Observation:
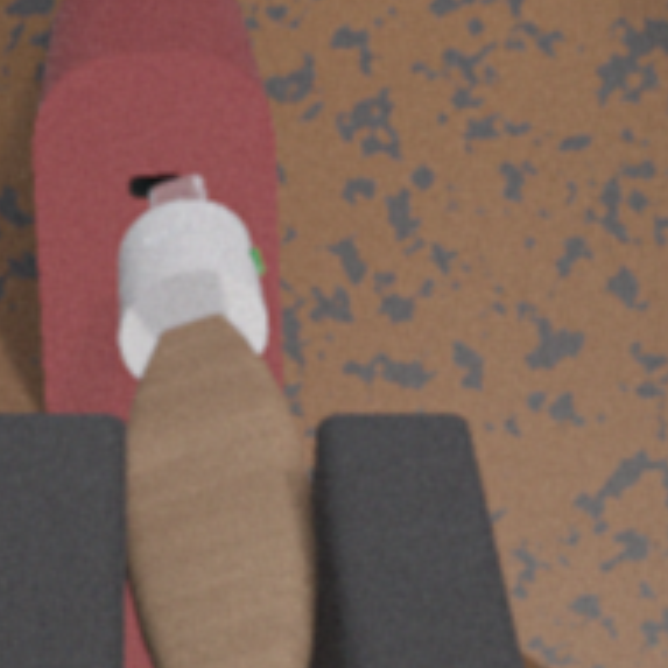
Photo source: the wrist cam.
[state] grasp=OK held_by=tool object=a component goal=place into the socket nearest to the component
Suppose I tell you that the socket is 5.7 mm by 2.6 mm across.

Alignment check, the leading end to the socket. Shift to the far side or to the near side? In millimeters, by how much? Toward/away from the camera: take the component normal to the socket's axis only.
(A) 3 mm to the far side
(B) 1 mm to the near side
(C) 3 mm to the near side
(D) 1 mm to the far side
A
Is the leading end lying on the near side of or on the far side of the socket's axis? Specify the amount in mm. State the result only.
3 mm to the near side
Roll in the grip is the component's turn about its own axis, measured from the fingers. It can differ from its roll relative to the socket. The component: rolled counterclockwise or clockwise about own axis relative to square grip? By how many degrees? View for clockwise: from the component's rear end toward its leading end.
19° counterclockwise
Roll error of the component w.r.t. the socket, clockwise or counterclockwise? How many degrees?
17° counterclockwise
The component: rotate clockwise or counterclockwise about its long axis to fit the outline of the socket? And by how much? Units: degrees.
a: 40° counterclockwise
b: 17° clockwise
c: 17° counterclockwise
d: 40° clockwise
b
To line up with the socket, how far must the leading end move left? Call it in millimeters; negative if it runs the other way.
2
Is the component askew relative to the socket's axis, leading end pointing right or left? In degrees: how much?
1° left
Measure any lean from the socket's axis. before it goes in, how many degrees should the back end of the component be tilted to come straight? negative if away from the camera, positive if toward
+2°
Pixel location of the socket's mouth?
(155, 186)
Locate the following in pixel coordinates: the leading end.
(176, 189)
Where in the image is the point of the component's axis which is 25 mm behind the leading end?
(190, 302)
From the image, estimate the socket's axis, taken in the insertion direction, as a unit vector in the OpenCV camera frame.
[-0.03, -0.17, 0.99]
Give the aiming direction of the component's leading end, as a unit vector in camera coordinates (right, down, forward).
[-0.05, -0.20, 0.98]
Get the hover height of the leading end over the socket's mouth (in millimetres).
11
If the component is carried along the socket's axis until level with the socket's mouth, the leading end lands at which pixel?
(173, 152)
